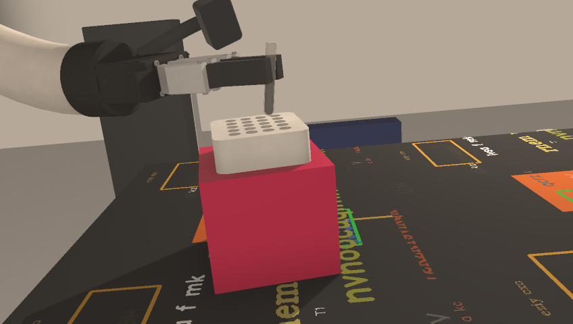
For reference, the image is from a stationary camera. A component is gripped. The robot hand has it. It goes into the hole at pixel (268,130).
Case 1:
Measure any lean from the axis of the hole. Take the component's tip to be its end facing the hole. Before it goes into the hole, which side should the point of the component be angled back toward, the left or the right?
It should be angled back toward the right.
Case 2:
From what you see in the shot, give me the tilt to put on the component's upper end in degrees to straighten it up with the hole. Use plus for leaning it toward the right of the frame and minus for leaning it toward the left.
-8°
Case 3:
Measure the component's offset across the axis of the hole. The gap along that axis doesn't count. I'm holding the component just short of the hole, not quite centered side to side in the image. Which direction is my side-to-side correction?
Leftward.
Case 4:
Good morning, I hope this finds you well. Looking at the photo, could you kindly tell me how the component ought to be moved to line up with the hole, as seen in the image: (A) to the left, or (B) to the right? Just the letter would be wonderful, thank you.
A
